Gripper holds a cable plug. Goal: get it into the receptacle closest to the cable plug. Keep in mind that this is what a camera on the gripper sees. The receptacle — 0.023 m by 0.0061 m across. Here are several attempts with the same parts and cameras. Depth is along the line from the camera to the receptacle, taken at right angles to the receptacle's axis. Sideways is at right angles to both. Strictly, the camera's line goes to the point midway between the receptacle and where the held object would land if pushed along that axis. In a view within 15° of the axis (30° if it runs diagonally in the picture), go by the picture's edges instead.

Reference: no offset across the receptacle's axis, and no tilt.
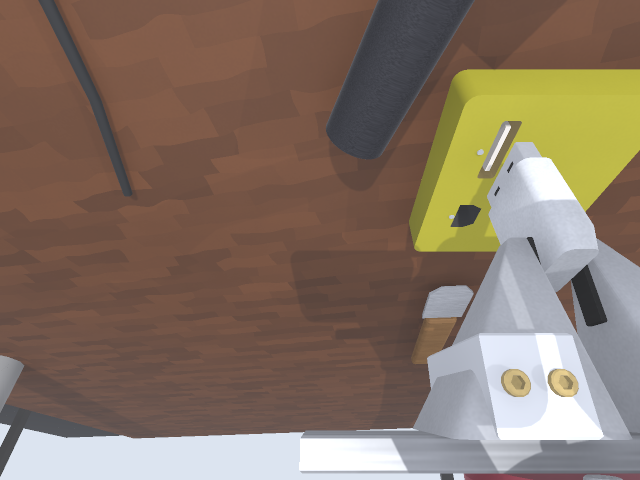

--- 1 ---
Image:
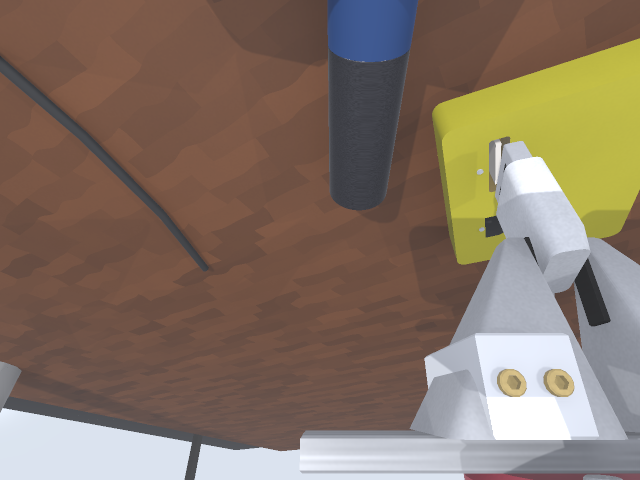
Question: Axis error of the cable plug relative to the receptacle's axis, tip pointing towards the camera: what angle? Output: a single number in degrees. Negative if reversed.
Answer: 1
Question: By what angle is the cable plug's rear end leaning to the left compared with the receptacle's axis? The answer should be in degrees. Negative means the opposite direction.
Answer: 0
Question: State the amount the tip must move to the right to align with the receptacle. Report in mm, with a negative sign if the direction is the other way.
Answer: -2
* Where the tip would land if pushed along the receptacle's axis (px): (502, 159)
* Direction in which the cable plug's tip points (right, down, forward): [-0.01, -0.79, 0.61]
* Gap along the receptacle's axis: 5 mm

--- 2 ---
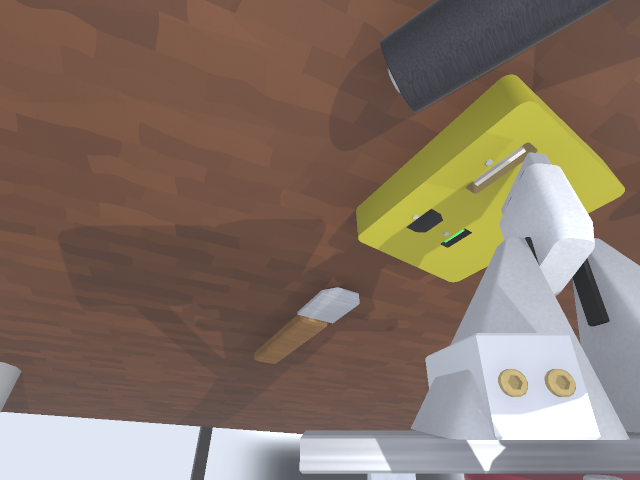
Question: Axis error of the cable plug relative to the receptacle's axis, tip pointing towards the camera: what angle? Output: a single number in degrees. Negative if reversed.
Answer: -14
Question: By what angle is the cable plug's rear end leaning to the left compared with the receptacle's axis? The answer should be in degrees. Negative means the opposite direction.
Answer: 3
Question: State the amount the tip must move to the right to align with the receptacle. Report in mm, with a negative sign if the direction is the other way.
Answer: -4
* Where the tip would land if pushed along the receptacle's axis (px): (515, 172)
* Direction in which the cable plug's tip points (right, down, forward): [0.20, -0.66, 0.72]
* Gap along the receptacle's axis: 6 mm

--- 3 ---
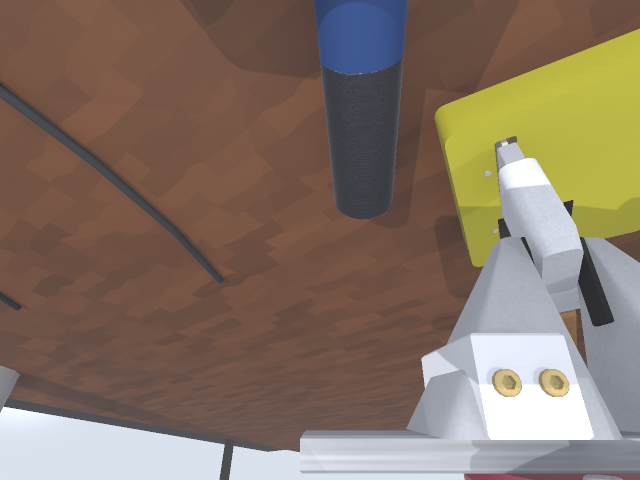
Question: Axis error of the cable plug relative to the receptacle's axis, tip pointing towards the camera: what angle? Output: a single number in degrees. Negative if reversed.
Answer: 0
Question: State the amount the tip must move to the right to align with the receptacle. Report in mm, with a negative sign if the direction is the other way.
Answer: 0
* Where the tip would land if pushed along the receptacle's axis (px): (506, 167)
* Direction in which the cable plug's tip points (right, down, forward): [0.00, -0.78, 0.62]
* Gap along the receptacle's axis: 2 mm

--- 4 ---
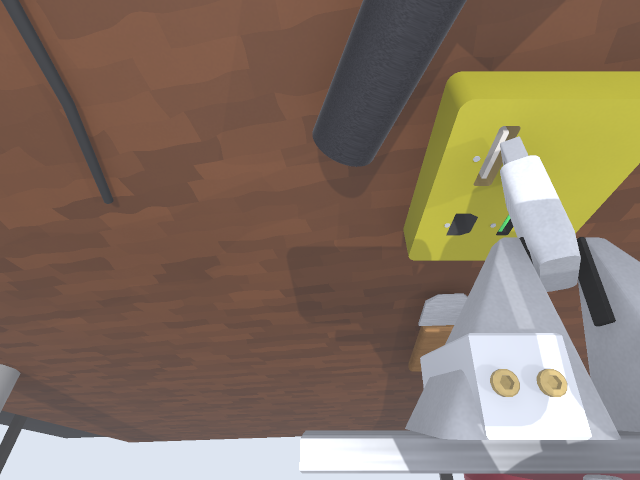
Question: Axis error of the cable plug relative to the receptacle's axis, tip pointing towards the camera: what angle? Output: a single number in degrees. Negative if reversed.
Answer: 5
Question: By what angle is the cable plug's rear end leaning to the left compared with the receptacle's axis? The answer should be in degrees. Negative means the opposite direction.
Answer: 4
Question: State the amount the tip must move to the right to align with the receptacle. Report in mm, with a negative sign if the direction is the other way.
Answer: -4
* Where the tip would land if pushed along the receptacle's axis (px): (509, 157)
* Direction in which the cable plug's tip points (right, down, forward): [-0.01, -0.85, 0.53]
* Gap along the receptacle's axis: 3 mm

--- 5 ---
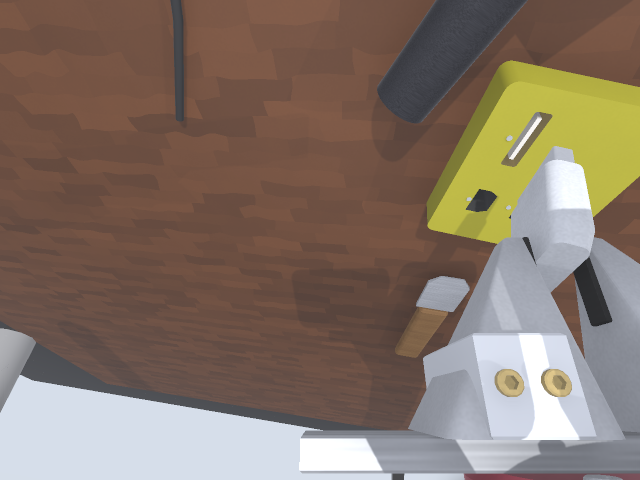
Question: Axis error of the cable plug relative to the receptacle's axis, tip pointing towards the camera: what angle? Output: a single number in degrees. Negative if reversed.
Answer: -7
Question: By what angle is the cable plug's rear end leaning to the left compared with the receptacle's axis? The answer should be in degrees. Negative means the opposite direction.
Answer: 8
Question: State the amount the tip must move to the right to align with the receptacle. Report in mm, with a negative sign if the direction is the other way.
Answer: -1
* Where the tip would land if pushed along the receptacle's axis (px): (526, 131)
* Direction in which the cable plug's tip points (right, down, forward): [0.35, -0.72, 0.60]
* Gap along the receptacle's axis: 25 mm

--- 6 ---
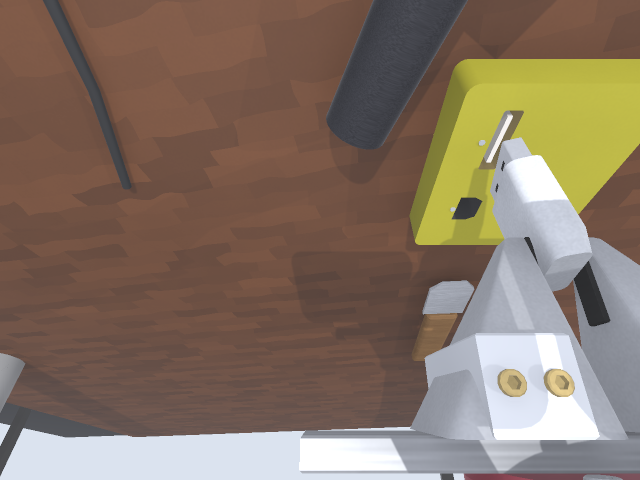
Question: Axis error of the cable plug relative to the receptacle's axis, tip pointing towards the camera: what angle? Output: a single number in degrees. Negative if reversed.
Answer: 6
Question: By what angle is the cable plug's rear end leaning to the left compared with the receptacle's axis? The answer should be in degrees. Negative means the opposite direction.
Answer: 0
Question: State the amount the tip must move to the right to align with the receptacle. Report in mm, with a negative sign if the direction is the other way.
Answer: 2
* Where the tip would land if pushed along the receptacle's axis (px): (492, 143)
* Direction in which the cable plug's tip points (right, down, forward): [-0.07, -0.82, 0.56]
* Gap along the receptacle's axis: 11 mm

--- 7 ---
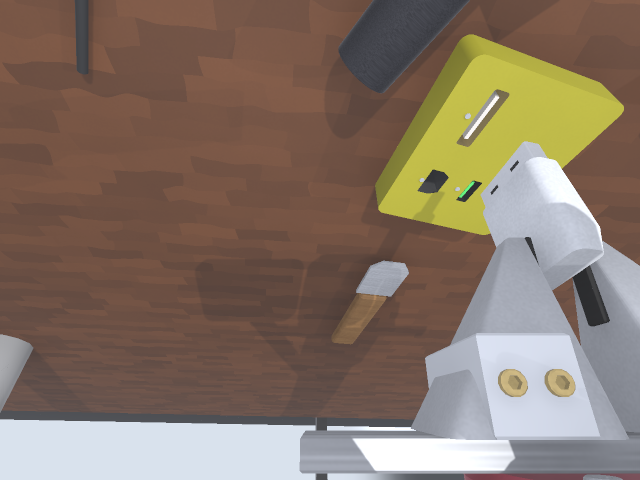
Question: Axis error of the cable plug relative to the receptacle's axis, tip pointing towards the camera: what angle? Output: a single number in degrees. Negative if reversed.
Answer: 0
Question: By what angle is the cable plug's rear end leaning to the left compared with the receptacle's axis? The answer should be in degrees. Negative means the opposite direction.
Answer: 0
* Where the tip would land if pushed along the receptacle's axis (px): (481, 120)
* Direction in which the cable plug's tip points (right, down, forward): [0.00, -0.78, 0.62]
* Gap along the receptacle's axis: 28 mm
